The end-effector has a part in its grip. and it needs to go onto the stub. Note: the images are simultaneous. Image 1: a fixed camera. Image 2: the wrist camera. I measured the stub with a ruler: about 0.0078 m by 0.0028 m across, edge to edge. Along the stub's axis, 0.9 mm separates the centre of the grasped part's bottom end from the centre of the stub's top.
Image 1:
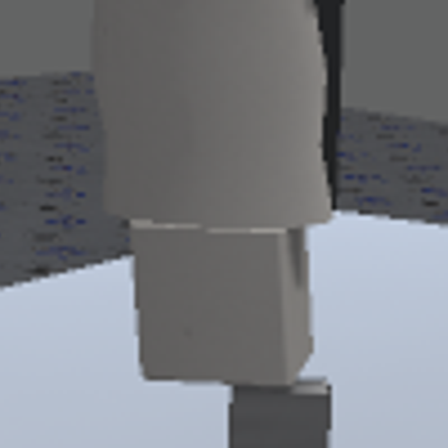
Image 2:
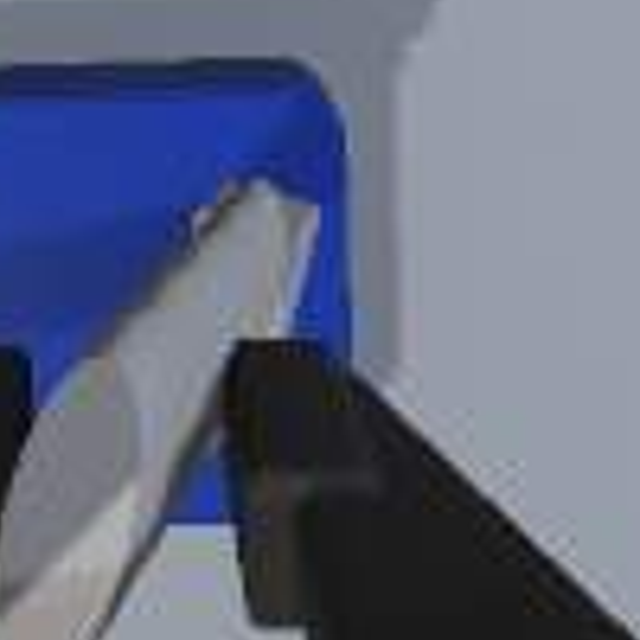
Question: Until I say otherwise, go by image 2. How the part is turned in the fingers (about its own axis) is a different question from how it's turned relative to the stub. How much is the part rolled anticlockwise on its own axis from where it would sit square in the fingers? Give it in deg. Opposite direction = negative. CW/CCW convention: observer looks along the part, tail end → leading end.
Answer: -16
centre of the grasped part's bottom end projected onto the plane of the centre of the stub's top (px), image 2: (253, 269)
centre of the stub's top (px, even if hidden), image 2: (251, 324)
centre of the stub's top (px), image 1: (281, 380)

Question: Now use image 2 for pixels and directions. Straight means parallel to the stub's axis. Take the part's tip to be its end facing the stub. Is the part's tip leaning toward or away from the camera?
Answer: It's leaning away from the camera.

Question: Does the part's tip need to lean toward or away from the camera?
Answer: It needs to lean toward the camera.

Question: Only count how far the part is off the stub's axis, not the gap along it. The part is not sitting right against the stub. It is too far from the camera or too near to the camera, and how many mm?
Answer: Too near to the camera, by 4.0 mm.

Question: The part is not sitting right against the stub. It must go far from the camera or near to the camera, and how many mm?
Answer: Far from the camera, by 4.0 mm.
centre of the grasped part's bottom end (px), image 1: (228, 367)

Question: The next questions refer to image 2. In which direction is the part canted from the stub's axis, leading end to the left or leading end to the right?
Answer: right

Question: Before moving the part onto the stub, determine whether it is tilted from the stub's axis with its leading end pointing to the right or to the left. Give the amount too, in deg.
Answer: 10° right
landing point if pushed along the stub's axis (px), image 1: (228, 378)
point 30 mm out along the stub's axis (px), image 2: (284, 465)

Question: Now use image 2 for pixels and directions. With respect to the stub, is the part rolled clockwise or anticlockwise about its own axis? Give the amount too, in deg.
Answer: 15° clockwise

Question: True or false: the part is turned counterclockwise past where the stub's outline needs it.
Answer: False
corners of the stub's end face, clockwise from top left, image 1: (236, 376), (325, 378), (326, 384), (235, 382)

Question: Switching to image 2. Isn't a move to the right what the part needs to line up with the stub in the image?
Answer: No

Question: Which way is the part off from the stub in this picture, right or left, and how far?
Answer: Right, 1.0 mm
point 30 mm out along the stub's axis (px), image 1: (293, 1)
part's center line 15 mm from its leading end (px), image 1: (216, 188)
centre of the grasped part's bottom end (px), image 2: (253, 272)
